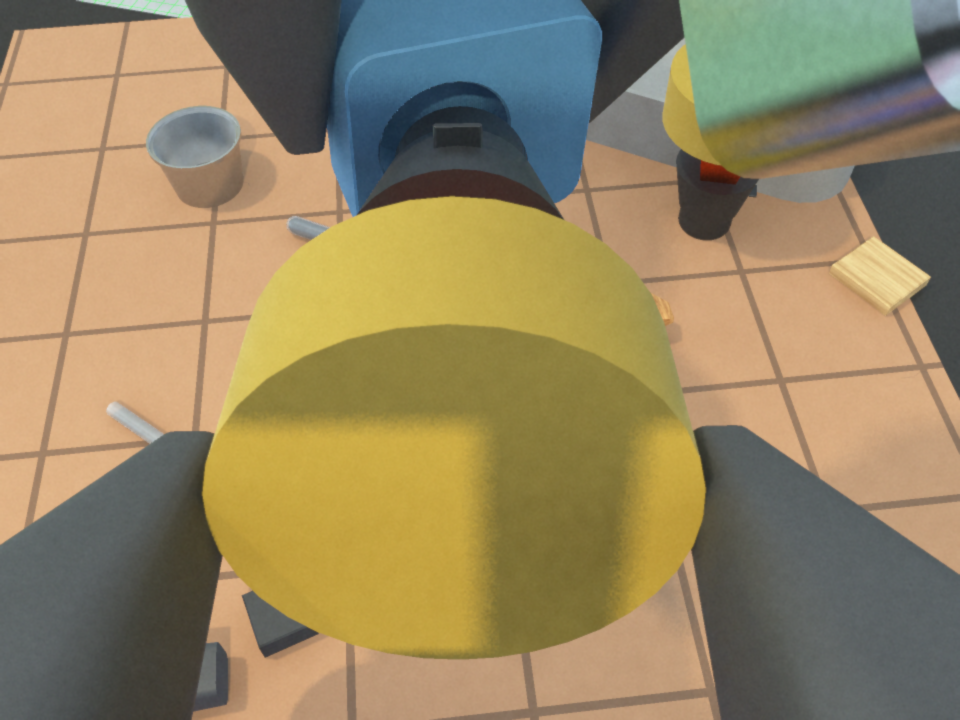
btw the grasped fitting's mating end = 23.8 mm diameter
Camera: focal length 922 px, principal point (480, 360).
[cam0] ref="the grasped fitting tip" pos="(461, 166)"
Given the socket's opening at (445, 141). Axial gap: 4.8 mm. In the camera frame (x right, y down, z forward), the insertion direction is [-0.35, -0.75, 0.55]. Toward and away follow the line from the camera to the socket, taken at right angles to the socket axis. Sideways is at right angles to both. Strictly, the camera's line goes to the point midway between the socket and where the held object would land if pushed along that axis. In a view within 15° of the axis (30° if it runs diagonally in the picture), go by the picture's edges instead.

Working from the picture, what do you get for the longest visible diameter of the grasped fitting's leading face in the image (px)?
127 px

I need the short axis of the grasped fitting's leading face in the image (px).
114 px

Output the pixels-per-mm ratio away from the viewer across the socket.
4.2

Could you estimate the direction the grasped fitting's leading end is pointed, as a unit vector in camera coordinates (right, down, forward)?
[-0.01, -0.64, 0.77]

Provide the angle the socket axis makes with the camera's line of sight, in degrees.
44°

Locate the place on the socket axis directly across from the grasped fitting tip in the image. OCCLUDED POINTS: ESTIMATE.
(454, 158)

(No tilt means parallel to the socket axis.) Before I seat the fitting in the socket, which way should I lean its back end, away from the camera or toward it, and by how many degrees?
Away from the camera, by 21 degrees.

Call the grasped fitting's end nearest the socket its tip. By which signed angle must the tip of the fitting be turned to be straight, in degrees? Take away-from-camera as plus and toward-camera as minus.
-21°

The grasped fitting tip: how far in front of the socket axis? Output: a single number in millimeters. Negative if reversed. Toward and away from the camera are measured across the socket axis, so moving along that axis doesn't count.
-2.4

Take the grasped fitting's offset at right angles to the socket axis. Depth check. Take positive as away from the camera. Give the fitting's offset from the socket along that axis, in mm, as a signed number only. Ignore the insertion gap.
+2.4

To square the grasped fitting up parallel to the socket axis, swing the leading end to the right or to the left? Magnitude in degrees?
Left, 13°
